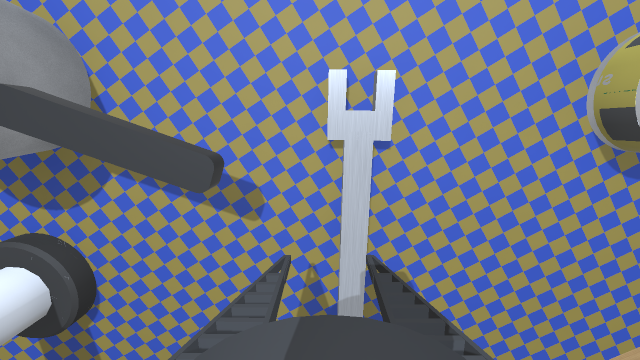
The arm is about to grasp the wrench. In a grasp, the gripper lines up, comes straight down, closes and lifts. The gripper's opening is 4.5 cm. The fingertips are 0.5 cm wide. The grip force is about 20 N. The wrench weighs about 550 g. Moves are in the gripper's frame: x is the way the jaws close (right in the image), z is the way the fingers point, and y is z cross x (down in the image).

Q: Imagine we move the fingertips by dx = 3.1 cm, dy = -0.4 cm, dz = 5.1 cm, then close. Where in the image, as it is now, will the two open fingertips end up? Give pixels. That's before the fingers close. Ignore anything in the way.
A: [338, 221] and [395, 220]

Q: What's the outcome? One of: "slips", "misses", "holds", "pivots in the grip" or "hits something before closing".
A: holds

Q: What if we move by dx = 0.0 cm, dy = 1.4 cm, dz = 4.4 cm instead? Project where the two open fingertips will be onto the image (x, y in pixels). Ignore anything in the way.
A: [299, 246] and [357, 246]

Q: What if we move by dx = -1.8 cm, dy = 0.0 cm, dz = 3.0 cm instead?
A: [272, 237] and [334, 237]
